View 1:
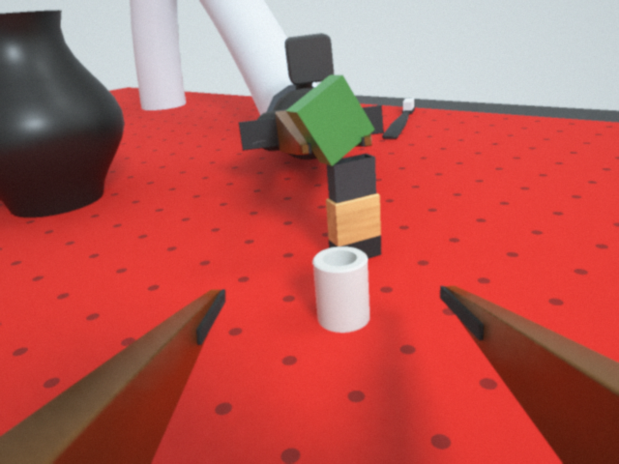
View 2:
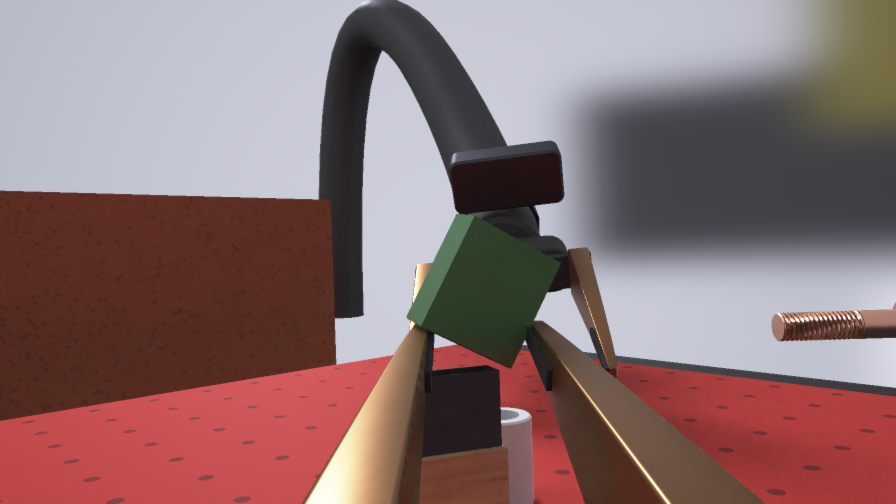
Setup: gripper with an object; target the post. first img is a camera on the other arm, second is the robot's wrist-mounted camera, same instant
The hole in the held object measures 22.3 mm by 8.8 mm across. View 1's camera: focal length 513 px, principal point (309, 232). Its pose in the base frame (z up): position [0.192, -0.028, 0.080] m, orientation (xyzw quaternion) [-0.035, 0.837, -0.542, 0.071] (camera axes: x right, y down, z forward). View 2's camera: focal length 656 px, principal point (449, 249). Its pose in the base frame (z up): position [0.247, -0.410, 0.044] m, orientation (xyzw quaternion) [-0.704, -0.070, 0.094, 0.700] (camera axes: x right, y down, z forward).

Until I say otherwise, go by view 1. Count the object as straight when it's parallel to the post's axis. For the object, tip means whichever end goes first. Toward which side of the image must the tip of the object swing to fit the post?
Left
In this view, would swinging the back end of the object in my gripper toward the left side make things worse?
Yes
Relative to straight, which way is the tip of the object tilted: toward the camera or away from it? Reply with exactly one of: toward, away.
away
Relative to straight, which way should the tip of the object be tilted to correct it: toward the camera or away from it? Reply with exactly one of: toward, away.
toward
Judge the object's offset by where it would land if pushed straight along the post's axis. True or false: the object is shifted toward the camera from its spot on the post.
True
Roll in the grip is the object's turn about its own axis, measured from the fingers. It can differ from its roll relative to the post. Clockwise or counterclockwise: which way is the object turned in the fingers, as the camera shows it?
counterclockwise
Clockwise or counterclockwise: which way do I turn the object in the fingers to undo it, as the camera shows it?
clockwise
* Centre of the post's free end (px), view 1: (350, 159)
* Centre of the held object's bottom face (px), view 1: (347, 146)
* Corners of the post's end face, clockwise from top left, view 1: (326, 161), (366, 152), (375, 156), (334, 165)
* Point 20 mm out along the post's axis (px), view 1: (348, 115)
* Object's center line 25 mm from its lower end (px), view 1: (318, 100)
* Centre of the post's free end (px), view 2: (451, 371)
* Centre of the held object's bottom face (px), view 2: (457, 343)
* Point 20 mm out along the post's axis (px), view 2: (449, 288)
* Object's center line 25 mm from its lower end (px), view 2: (501, 251)
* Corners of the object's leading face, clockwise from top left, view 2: (405, 317), (490, 357), (510, 369), (420, 327)
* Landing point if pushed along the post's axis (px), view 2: (458, 369)
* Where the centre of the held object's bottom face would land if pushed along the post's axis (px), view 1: (347, 160)
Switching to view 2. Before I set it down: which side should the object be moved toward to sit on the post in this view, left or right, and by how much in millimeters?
Left, 1.7 millimeters
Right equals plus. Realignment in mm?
-1.7 mm
